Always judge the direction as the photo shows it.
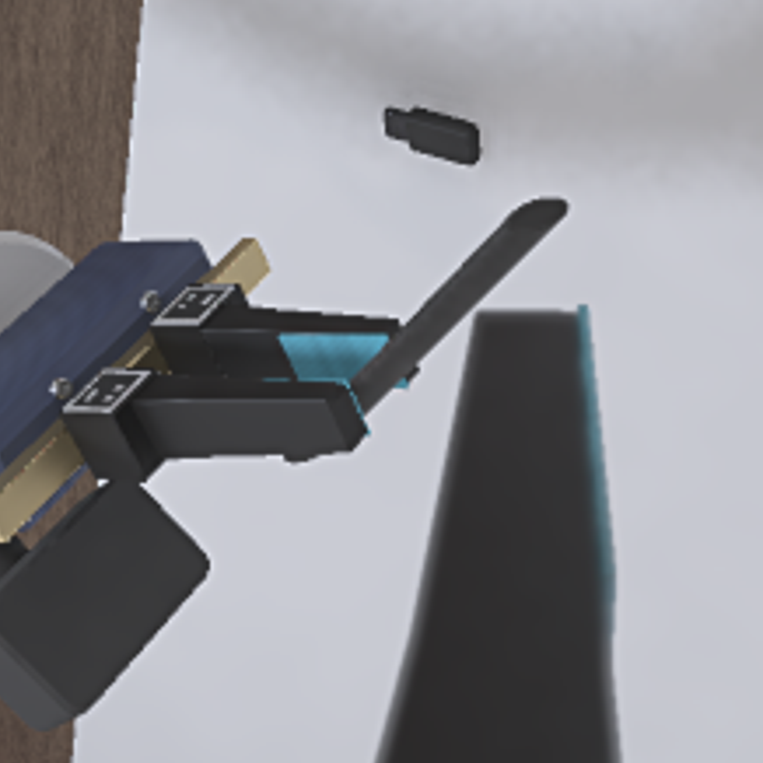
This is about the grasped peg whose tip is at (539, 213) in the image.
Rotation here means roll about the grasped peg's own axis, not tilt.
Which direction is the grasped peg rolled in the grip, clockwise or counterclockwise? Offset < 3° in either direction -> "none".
clockwise
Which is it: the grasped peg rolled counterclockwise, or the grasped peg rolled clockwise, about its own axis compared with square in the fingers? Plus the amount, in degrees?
clockwise, 20°
